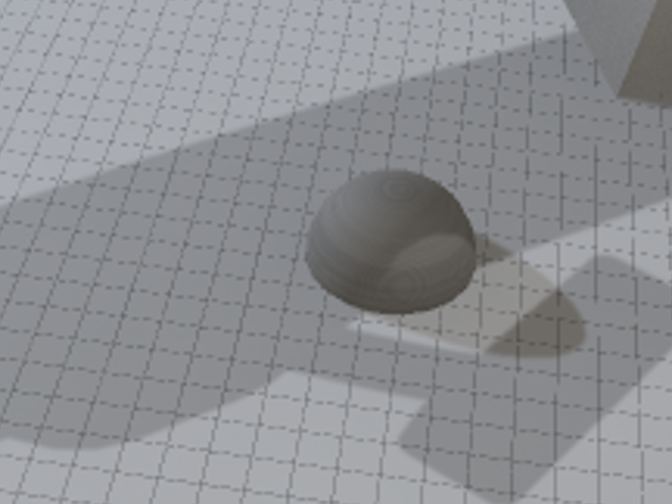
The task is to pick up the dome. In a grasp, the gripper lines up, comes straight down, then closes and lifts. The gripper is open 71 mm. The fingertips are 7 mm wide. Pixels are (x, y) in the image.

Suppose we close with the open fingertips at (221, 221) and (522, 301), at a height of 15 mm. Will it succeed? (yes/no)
no
